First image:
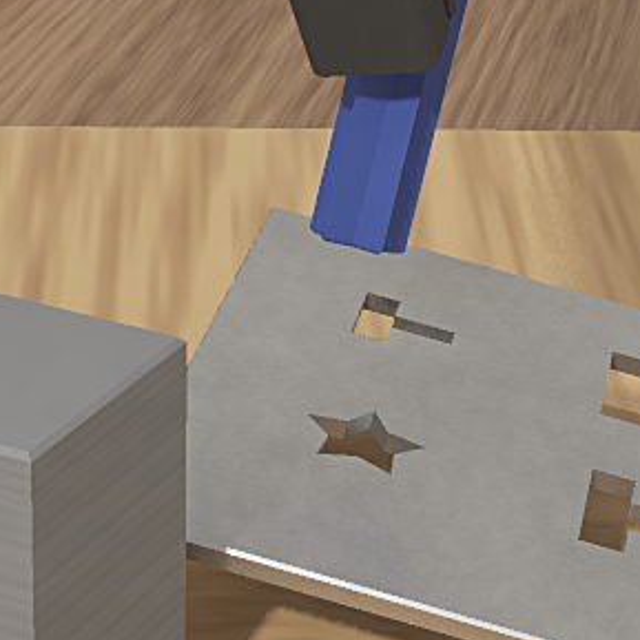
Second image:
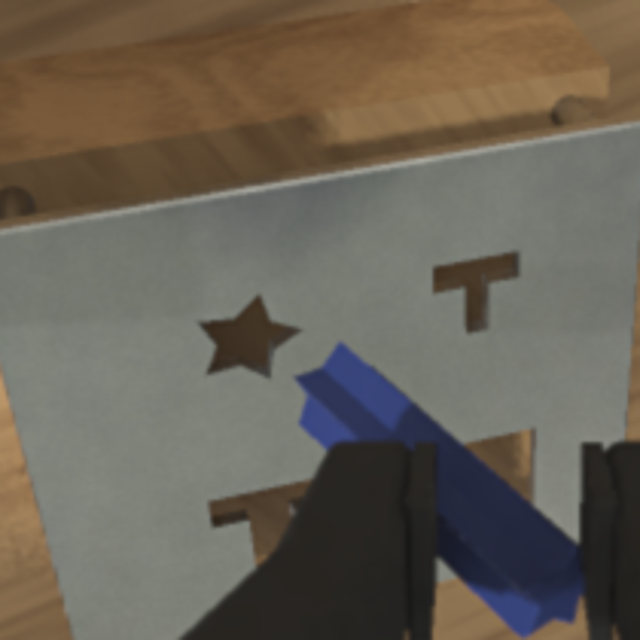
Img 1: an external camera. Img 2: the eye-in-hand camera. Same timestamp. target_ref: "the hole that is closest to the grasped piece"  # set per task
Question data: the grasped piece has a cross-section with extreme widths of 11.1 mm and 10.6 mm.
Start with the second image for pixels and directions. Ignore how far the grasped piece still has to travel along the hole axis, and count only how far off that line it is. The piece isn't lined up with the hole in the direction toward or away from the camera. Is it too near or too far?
Too near
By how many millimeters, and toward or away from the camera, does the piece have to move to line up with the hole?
5.4 mm away from the camera.
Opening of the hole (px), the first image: (363, 439)
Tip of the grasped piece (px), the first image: (354, 244)
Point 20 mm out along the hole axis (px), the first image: (403, 283)
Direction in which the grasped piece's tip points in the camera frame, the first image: [-0.24, 0.97, 0.08]
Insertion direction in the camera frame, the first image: [-0.22, 0.89, 0.40]
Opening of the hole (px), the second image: (247, 340)
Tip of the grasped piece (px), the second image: (329, 383)
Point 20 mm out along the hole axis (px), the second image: (280, 438)
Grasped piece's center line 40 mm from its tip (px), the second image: (544, 578)
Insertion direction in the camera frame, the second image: [-0.31, -0.61, 0.73]
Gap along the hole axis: 19.9 mm
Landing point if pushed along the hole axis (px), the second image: (292, 288)
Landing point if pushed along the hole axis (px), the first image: (316, 398)
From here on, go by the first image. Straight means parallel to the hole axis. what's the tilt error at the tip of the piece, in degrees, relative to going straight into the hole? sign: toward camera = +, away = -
+19°
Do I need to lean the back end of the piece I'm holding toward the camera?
Yes.
